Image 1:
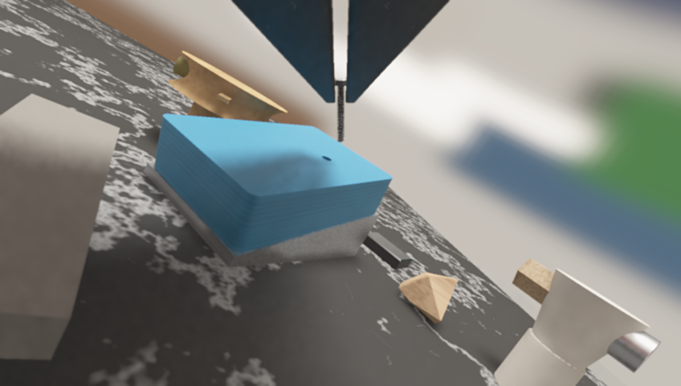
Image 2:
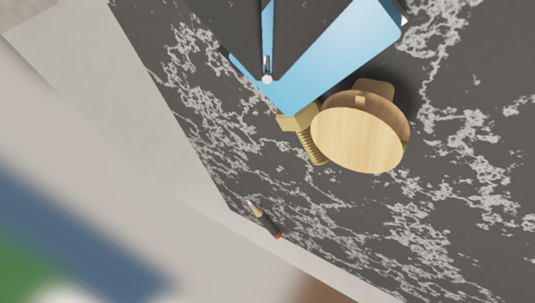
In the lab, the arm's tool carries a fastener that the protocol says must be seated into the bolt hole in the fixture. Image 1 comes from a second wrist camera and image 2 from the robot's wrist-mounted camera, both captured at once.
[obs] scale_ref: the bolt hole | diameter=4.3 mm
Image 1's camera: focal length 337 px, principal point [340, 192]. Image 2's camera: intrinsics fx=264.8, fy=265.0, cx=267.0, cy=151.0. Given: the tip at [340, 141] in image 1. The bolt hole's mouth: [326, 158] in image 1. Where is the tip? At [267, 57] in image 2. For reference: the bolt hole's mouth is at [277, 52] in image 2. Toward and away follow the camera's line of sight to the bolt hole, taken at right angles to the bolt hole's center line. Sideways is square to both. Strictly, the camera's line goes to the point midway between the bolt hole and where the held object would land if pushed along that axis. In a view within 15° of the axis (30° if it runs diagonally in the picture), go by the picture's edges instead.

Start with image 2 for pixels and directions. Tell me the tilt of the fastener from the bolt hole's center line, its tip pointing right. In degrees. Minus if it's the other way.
-16
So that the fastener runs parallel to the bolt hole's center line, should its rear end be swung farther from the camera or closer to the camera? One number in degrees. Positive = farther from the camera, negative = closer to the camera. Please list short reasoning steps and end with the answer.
Tip at [267, 57]
20 mm back along its center line: [267, 75]
If it were straight, that would be at [251, 74]
The difference has a component of 8.3 px closer to the camera
At about 1.76 px/mm, that's 8.3 / 1.76 = 4.7 mm
Its rear end leans asin(4.7 / 20) = 14° that way, so its tip points farther from the camera
Final answer: +14
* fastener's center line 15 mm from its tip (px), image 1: [340, 102]
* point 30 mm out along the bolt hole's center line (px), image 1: [355, 86]
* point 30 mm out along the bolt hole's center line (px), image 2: [255, 78]
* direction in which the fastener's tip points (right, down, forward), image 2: [0.00, -0.69, 0.73]
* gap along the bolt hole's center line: 8.6 mm
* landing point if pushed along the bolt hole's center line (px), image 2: [273, 50]
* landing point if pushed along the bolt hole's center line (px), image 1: [332, 161]
